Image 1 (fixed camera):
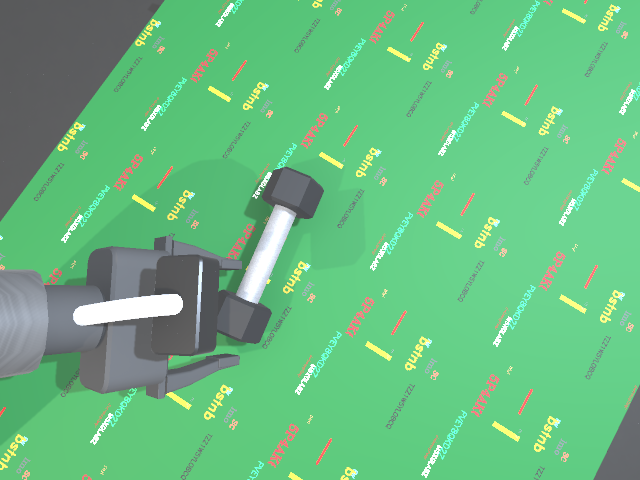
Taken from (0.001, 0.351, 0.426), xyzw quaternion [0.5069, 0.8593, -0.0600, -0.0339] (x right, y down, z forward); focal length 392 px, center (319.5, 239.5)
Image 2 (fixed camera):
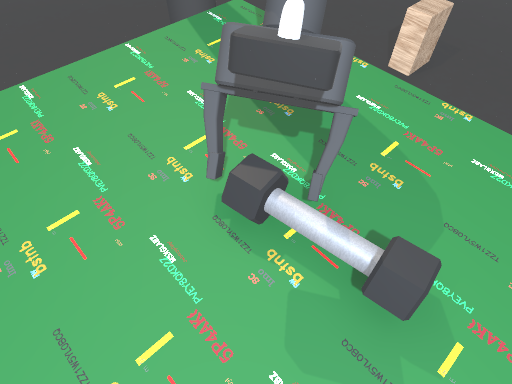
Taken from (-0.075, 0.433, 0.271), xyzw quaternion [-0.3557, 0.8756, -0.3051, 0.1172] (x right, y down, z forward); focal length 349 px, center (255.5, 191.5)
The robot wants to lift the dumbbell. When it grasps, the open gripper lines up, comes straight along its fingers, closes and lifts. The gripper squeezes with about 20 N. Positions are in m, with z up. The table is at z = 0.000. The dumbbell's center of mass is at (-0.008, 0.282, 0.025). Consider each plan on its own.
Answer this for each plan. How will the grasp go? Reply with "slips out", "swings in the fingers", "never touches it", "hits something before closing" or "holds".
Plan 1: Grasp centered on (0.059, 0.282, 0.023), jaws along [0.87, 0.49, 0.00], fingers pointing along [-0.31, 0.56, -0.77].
swings in the fingers
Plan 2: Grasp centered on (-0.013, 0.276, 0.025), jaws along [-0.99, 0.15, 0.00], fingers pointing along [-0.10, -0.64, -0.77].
hits something before closing
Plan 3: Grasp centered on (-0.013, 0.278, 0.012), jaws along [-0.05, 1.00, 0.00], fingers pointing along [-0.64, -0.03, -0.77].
holds
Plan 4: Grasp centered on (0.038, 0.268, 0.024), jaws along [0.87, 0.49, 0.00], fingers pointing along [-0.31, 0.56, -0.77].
hits something before closing
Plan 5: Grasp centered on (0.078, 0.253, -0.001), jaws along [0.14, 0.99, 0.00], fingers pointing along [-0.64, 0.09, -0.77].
hits something before closing
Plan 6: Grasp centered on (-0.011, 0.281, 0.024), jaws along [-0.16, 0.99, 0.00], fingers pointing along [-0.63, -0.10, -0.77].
holds
